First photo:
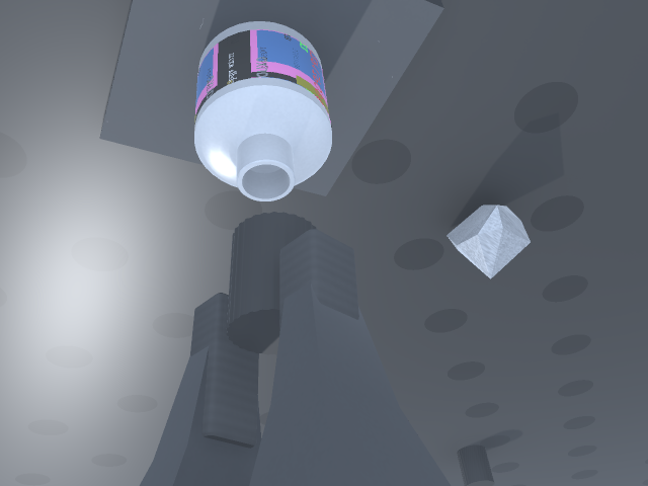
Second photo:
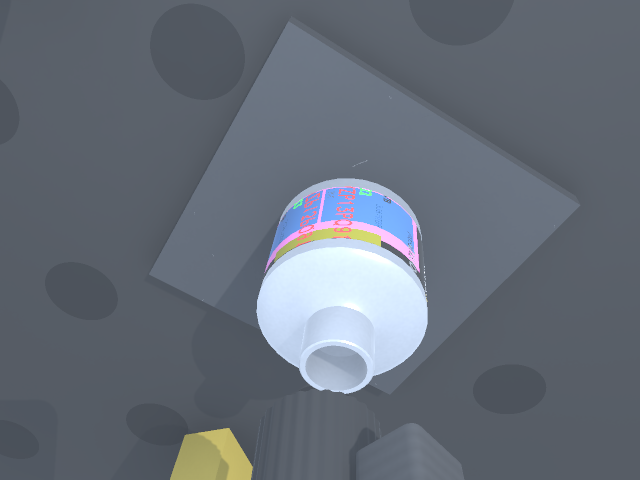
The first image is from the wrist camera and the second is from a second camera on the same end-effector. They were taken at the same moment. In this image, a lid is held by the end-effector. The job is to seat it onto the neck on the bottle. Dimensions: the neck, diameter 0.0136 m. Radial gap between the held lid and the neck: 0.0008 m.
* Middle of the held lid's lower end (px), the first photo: (276, 239)
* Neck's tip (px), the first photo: (266, 182)
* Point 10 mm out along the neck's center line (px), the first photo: (267, 213)
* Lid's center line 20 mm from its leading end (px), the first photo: (275, 320)
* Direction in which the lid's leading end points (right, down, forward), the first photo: [-0.04, -0.81, 0.59]
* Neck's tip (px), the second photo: (336, 368)
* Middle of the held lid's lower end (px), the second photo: (319, 434)
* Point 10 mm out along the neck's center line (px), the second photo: (331, 412)
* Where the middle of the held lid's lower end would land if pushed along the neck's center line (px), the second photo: (328, 360)
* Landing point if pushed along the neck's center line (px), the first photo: (273, 187)
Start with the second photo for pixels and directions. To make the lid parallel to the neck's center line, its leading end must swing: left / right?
Right
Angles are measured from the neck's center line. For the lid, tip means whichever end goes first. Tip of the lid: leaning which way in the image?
Left
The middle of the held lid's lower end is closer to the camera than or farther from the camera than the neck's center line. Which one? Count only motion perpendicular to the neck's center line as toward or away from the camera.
Closer
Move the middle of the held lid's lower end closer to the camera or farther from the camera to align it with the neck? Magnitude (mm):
Farther, 1.8 mm
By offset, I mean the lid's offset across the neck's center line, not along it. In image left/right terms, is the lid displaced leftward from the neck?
Yes
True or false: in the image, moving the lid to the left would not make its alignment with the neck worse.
False
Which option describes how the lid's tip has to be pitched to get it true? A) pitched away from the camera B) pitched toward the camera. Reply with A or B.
B
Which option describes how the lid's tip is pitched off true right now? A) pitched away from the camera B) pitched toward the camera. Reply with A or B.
A
